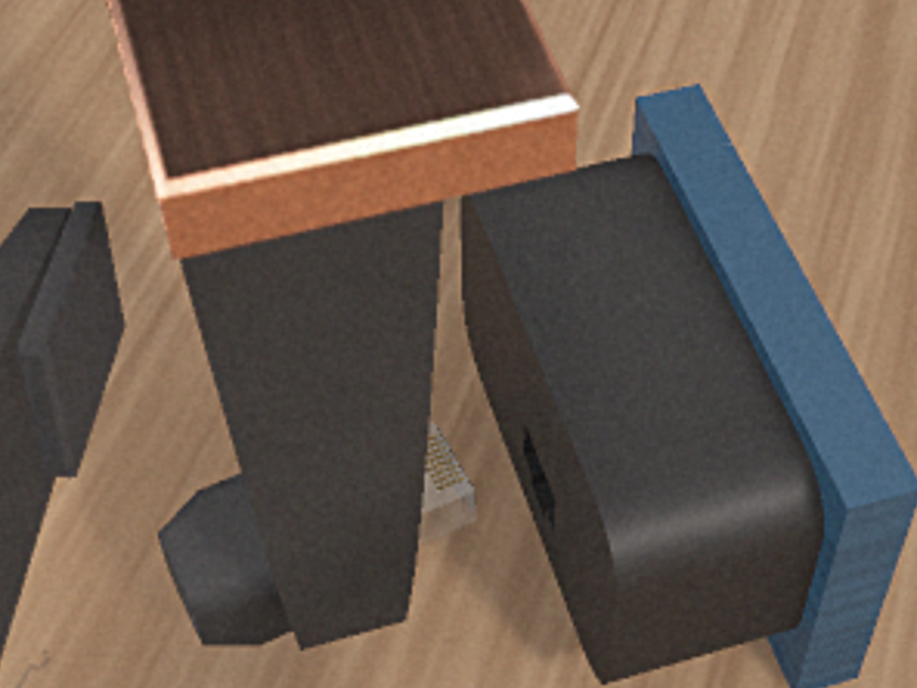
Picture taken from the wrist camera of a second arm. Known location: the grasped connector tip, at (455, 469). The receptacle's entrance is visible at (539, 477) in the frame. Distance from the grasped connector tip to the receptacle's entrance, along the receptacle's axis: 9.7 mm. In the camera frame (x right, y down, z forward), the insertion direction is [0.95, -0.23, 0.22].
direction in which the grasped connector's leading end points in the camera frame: [0.88, -0.36, 0.32]
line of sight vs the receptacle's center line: 79°
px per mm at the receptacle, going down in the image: 8.1
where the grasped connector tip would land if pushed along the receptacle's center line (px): (530, 450)
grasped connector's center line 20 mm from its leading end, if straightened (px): (296, 511)
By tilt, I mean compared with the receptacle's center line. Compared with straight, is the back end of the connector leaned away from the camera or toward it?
Toward the camera
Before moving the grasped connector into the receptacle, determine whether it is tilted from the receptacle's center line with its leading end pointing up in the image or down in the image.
up
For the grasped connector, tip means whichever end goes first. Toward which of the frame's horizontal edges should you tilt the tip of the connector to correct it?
Toward the bottom edge
